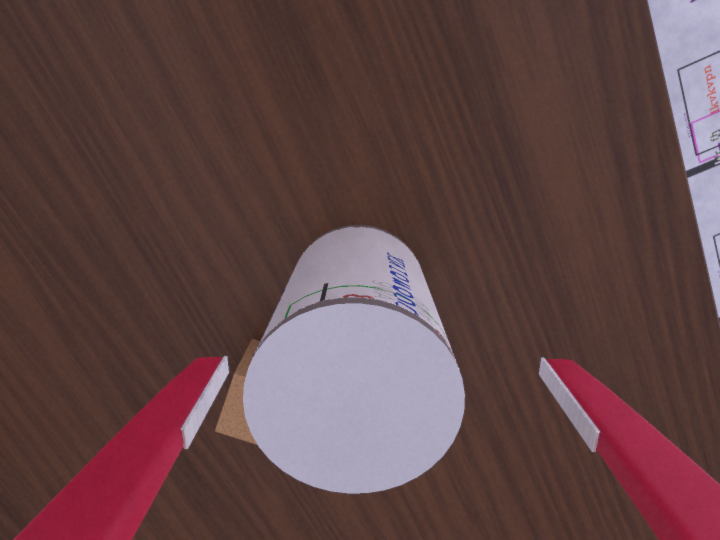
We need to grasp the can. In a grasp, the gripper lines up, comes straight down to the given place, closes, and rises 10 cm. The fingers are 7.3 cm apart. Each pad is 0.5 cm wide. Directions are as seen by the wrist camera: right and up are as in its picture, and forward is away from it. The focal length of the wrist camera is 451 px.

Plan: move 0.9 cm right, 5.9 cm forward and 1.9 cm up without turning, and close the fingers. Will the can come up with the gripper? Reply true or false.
false

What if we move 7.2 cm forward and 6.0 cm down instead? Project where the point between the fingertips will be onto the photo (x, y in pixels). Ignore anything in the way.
(374, 479)

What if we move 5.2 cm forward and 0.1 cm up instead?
(375, 330)
